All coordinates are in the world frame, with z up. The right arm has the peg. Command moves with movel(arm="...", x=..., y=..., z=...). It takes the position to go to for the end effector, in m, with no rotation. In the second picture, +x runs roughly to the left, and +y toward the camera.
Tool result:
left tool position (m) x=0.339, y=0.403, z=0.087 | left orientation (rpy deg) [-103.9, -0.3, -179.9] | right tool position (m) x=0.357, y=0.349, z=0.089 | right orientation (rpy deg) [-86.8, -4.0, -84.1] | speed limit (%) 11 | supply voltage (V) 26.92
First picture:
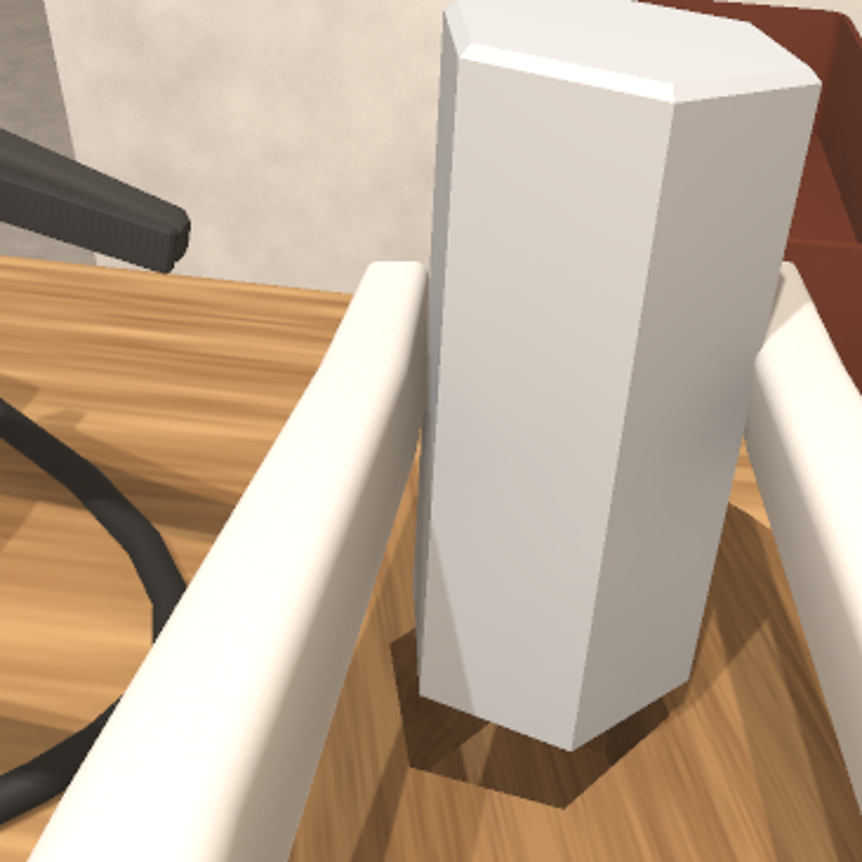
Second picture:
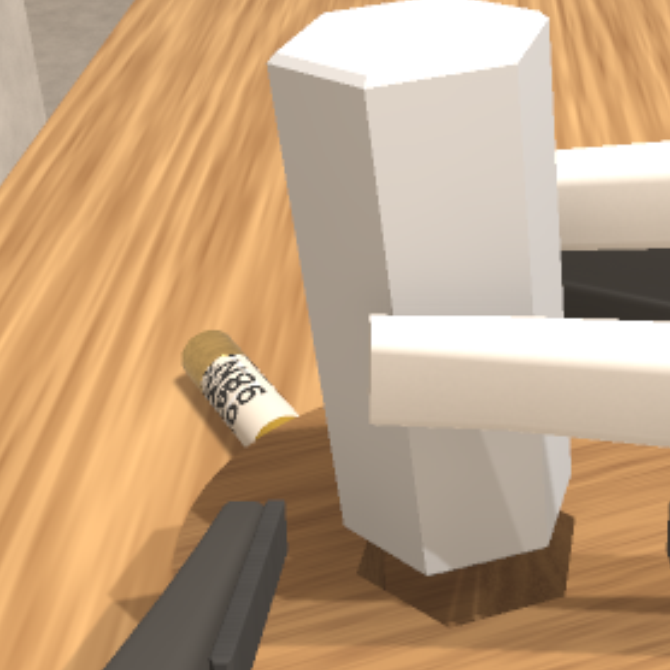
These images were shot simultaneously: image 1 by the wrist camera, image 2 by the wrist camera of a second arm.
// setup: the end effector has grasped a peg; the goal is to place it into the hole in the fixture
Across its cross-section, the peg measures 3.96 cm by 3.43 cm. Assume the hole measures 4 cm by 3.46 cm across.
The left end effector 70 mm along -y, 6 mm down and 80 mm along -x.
movel(arm="left", x=0.259, y=0.333, z=0.081)
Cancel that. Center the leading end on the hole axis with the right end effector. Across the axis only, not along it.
movel(arm="right", x=0.356, y=0.351, z=0.089)
